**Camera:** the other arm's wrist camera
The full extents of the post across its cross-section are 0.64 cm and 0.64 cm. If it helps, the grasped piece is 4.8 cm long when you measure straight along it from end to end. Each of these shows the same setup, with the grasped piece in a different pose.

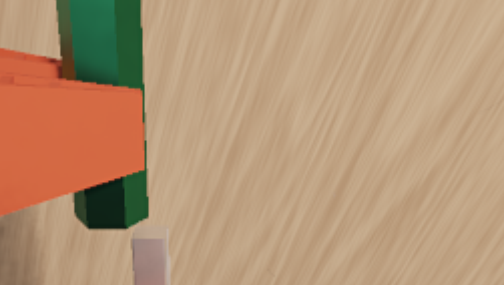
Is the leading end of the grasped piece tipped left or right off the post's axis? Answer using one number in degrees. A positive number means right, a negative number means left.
0

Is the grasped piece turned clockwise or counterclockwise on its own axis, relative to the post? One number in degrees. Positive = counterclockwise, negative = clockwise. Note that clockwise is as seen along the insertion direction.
+1

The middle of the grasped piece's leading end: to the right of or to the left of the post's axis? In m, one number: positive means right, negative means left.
-0.0069

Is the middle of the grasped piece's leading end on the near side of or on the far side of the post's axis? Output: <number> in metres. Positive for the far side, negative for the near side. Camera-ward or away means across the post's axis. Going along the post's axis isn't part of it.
-0.0010

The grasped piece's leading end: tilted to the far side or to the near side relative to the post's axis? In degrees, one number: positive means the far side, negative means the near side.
0
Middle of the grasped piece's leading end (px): (111,218)

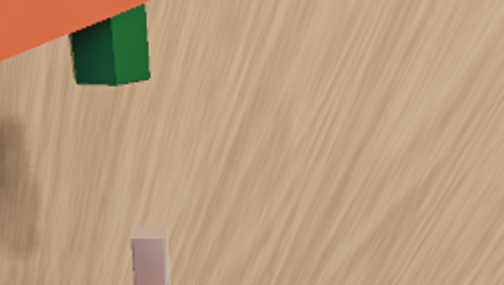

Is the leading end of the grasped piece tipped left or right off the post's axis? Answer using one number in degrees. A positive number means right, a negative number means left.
+2

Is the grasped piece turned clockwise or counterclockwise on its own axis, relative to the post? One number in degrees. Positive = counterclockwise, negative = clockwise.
-14

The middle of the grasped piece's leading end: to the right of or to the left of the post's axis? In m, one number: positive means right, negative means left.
-0.0055

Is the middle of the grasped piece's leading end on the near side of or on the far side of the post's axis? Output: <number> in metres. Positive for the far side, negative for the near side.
-0.0036

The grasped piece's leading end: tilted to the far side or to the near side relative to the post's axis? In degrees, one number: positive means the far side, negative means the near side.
0
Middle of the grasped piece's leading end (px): (111,79)

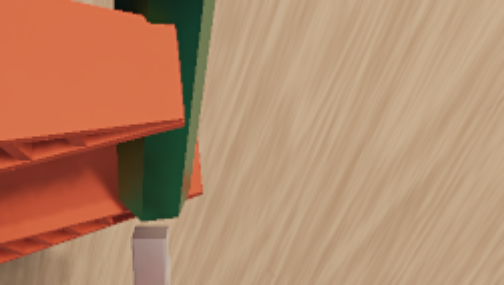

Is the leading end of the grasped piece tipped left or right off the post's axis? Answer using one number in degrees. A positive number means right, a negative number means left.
-3

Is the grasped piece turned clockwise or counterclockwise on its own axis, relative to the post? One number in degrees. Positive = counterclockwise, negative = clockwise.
+16

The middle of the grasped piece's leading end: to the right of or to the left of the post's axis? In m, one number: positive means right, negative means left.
+0.0010

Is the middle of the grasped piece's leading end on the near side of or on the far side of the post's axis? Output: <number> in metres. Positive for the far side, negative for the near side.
+0.0011

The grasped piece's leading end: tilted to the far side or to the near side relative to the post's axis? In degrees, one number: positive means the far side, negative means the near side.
+33
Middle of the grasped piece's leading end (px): (154,195)

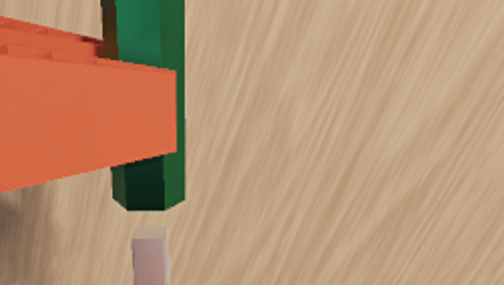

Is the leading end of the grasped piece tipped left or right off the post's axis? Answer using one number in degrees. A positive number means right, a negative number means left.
0

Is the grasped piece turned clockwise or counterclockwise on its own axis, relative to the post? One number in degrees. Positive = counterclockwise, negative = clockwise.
0

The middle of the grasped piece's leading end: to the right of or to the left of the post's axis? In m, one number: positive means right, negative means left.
0.0000

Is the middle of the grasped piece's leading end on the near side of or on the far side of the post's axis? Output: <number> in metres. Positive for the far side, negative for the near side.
0.0000

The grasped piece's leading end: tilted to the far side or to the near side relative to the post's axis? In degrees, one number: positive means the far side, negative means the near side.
0
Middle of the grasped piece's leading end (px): (149,200)

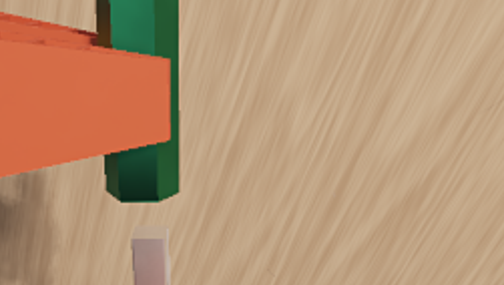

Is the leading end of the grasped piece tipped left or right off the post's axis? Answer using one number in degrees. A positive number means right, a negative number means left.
0

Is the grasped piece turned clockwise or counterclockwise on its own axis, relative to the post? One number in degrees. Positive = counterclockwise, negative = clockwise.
0

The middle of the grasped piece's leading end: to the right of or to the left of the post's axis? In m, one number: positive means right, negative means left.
-0.0011

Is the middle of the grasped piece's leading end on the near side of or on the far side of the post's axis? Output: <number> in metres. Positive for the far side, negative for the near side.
-0.0004

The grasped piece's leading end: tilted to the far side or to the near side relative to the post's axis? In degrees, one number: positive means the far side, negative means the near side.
-2
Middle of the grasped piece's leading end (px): (142,193)

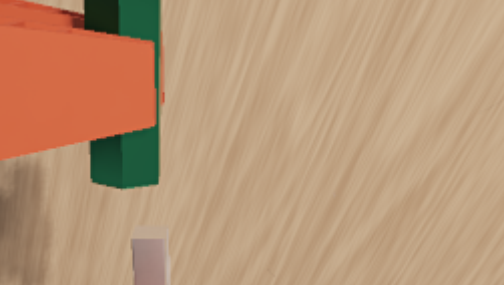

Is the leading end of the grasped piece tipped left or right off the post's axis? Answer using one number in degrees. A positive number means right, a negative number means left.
-2

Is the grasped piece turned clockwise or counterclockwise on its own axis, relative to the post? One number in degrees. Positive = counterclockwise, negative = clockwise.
-28

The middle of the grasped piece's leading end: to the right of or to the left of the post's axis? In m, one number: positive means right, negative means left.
-0.0038

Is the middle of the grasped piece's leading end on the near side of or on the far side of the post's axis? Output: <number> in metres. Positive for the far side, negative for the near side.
-0.0013

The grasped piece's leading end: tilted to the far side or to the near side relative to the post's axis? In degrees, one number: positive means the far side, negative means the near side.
-2
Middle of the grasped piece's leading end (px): (126,178)

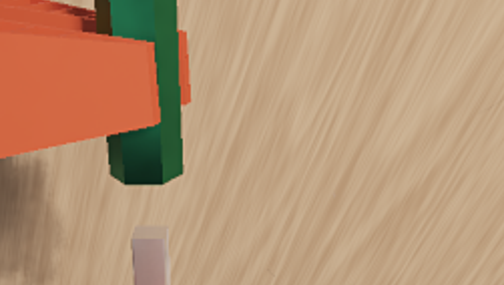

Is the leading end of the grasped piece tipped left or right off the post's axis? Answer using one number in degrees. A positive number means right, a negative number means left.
+2

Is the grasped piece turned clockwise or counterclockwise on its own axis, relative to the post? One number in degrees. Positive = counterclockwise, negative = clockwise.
+2

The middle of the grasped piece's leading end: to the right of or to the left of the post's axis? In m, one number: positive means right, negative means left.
-0.0003

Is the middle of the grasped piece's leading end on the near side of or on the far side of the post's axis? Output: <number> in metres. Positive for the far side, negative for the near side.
+0.0015

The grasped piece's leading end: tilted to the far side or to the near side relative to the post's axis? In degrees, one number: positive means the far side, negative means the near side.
0
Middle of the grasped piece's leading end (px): (146,175)
